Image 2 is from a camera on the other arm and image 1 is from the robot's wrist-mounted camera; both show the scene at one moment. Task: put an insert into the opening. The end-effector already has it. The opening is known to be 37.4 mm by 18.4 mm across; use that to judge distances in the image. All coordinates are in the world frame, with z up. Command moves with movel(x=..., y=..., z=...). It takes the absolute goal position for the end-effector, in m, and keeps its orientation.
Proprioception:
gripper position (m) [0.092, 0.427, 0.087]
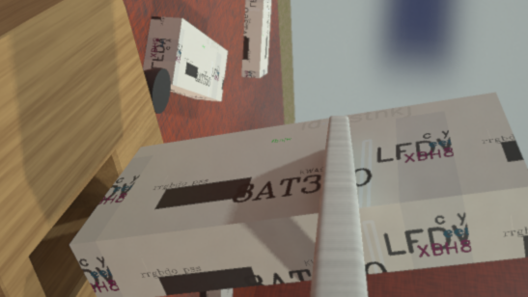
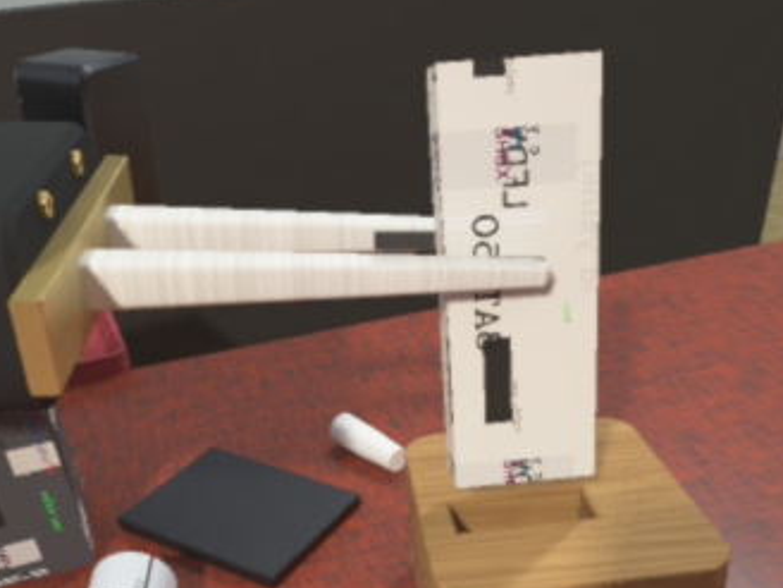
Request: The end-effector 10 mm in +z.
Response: movel(x=0.092, y=0.427, z=0.097)
